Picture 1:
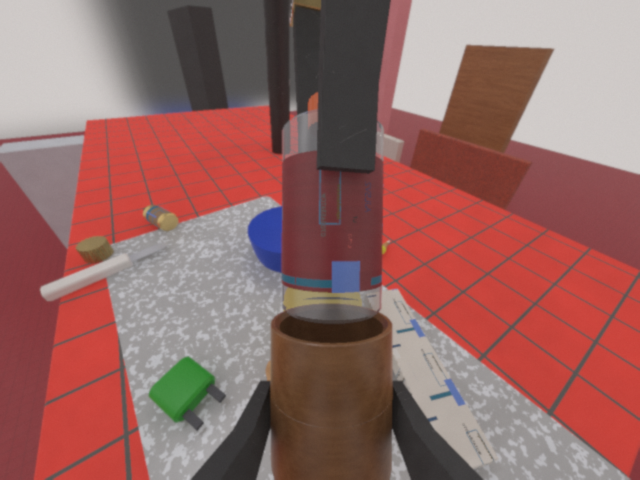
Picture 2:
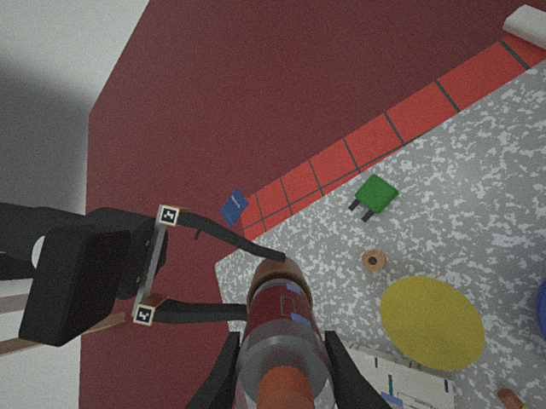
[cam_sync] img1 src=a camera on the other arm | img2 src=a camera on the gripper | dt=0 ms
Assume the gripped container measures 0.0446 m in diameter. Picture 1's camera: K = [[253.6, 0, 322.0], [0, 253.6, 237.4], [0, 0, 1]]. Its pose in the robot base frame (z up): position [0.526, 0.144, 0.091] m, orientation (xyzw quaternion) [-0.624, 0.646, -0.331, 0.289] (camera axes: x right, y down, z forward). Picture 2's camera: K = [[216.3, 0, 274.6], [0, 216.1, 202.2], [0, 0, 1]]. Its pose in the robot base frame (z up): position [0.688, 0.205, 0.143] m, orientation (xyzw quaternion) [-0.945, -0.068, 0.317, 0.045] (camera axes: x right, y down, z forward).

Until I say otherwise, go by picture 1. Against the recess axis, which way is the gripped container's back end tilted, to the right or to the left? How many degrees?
right, 1°

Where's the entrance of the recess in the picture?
(331, 319)

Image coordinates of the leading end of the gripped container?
(331, 307)

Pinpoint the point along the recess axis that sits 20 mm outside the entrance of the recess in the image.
(331, 275)

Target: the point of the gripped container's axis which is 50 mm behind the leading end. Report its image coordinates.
(332, 197)

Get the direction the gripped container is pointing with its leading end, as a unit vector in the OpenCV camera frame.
[-0.01, 1.00, 0.01]

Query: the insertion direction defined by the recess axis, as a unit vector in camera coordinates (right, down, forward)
[0.00, 1.00, 0.02]

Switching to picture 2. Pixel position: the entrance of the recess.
(279, 303)

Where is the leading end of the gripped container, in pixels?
(279, 306)

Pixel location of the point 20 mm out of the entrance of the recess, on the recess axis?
(280, 315)

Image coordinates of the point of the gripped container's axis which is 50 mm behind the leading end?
(282, 347)

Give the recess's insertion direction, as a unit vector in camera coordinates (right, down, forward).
[0.00, 0.04, 1.00]

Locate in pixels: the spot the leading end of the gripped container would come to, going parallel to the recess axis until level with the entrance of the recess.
(279, 303)

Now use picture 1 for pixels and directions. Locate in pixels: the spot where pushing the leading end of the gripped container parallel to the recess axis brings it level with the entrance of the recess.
(331, 319)
